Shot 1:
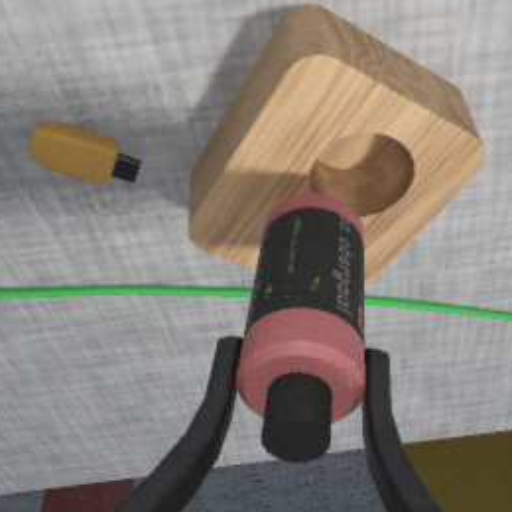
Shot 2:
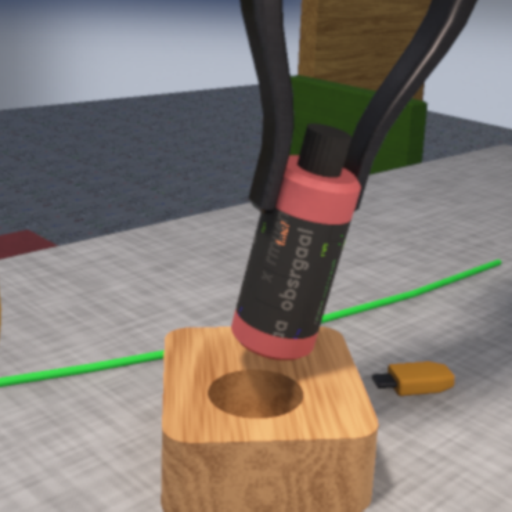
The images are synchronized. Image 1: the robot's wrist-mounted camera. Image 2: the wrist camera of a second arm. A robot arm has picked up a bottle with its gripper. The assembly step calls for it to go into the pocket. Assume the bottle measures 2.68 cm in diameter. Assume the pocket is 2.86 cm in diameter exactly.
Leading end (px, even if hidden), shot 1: (314, 231)
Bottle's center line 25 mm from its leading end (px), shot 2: (291, 269)
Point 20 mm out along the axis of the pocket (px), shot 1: (372, 228)
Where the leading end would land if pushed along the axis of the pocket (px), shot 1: (311, 210)
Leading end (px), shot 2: (271, 341)

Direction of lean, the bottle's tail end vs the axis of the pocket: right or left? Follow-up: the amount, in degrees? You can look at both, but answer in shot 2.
Right, 11°

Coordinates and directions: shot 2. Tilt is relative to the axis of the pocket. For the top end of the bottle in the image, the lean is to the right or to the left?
right
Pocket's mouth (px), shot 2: (255, 392)

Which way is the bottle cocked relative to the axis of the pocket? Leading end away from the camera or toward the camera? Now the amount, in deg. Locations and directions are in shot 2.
Away, 2°

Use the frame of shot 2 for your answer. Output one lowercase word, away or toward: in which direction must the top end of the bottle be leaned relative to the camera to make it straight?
away

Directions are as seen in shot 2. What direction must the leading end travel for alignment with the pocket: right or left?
Left

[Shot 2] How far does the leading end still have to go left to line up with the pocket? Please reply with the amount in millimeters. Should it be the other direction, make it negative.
4
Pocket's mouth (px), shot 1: (362, 177)
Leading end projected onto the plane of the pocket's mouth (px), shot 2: (269, 365)

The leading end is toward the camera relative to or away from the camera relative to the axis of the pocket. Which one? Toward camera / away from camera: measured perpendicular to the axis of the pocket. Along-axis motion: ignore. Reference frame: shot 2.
Away

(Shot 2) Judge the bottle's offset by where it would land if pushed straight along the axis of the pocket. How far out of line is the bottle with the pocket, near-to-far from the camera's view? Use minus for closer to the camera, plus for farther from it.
+17 mm

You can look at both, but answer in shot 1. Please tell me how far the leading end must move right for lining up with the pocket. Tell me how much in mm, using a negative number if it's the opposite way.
15

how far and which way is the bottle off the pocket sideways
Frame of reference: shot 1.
15 mm left
